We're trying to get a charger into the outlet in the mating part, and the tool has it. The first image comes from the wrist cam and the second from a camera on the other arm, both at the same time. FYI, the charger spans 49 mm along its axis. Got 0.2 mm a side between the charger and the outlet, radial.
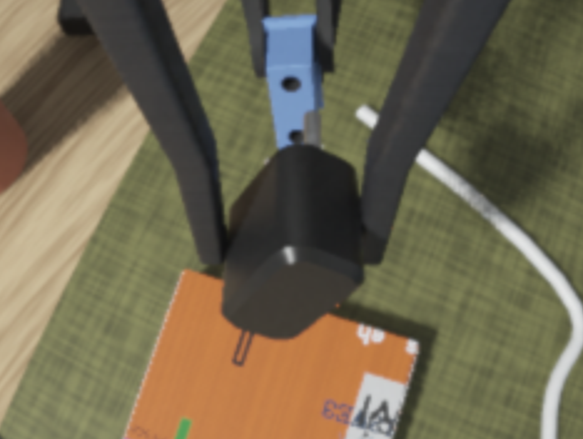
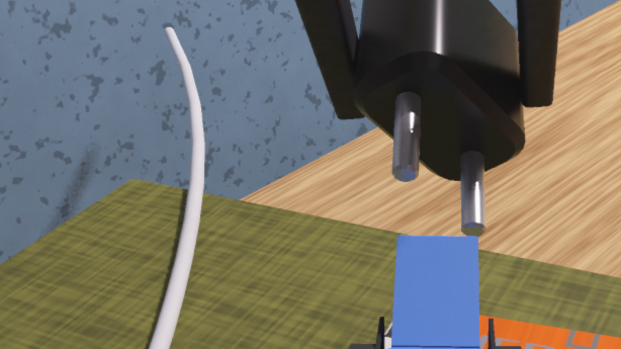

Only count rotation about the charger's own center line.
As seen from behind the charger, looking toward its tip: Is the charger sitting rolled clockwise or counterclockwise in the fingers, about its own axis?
Clockwise

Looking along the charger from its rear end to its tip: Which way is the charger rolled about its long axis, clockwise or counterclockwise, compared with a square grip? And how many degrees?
31° clockwise

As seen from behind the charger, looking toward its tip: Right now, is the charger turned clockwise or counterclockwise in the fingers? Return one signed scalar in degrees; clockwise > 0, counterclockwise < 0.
31

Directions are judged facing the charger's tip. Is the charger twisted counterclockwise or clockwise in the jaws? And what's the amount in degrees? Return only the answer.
31° counterclockwise
